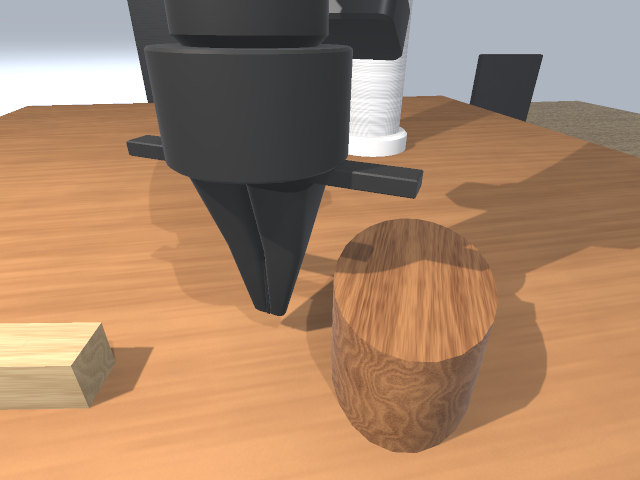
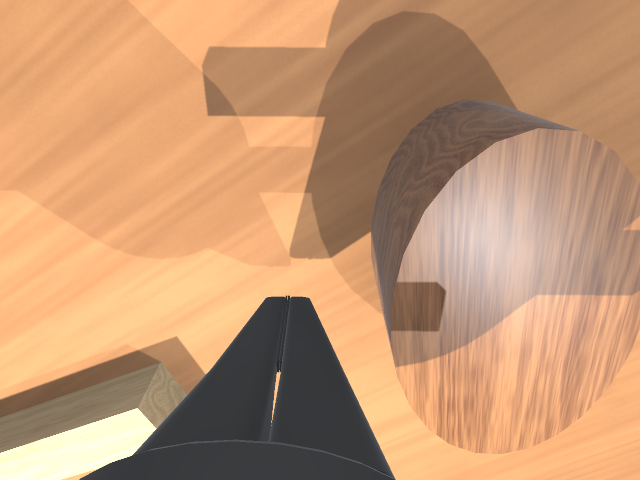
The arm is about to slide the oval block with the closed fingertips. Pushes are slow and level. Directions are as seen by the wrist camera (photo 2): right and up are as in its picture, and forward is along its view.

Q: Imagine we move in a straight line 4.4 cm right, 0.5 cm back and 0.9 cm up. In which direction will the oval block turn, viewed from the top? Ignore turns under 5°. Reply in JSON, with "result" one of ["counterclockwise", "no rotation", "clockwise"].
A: {"result": "no rotation"}

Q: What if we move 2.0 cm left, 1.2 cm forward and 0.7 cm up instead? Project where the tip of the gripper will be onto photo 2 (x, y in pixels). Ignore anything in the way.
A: (233, 275)

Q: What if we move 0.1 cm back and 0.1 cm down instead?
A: (287, 305)

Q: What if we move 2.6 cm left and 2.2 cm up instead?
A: (205, 233)

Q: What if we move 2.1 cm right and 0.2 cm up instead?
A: (354, 293)
